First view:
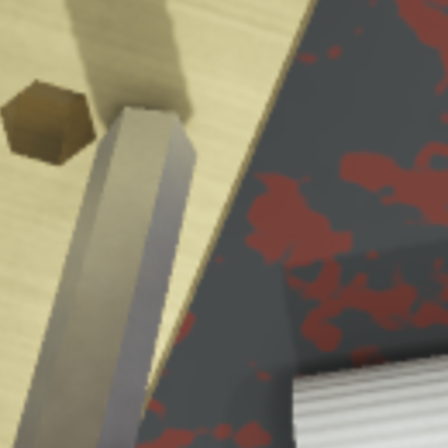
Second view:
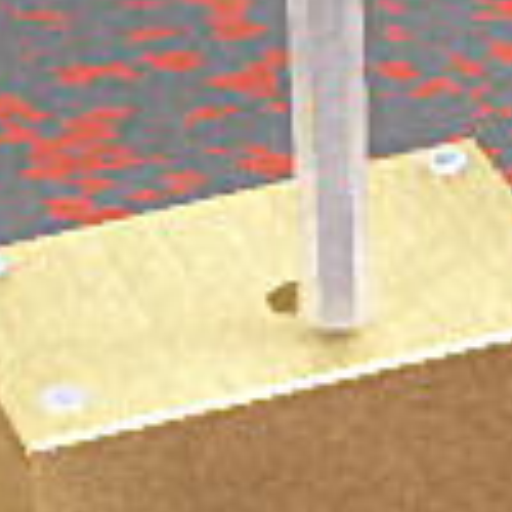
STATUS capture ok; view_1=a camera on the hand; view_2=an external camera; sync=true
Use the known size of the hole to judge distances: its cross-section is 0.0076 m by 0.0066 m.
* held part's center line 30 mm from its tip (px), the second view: [326, 45]
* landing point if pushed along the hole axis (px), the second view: [337, 330]
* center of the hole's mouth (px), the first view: [47, 123]
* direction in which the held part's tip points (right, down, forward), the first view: [0.14, -0.60, 0.79]
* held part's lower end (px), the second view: [336, 318]
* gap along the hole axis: 1.4 mm
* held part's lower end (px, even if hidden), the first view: [148, 146]

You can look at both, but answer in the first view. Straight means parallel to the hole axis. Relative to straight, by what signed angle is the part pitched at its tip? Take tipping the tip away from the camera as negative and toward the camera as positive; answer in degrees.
-3.1°

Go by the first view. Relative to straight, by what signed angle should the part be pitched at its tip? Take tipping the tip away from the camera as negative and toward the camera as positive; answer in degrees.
+3.1°

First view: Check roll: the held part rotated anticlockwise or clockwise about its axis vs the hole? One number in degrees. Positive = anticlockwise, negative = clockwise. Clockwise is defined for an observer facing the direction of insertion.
14.6

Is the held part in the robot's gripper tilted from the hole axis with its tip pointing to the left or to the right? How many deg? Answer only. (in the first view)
right, 4.7°

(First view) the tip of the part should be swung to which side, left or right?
left
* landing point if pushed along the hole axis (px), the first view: [149, 135]
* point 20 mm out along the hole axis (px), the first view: [26, 280]
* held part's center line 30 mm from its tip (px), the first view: [92, 370]
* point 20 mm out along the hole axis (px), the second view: [291, 129]
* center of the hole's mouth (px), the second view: [299, 298]

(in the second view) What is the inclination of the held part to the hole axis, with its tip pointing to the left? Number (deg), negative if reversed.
0.3

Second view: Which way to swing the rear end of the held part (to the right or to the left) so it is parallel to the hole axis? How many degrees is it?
left, 0.3°
